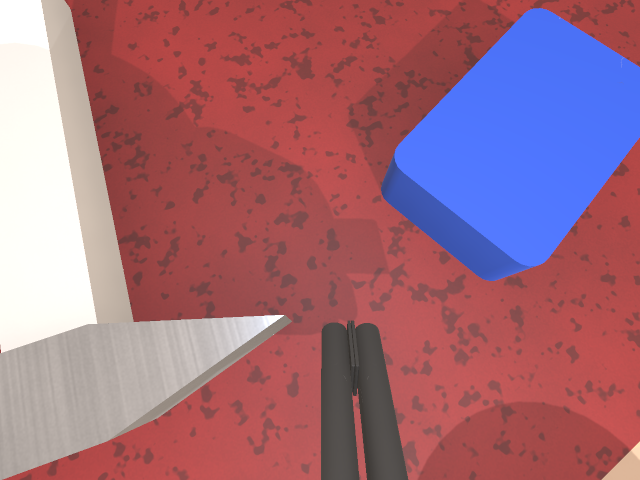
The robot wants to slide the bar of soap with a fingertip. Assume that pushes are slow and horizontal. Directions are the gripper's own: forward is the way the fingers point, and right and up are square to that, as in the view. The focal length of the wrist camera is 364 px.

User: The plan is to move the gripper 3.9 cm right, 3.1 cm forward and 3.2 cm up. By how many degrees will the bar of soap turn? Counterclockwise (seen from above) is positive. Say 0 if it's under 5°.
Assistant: 0

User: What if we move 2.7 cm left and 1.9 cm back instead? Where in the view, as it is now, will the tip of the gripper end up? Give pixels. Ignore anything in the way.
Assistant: (252, 384)
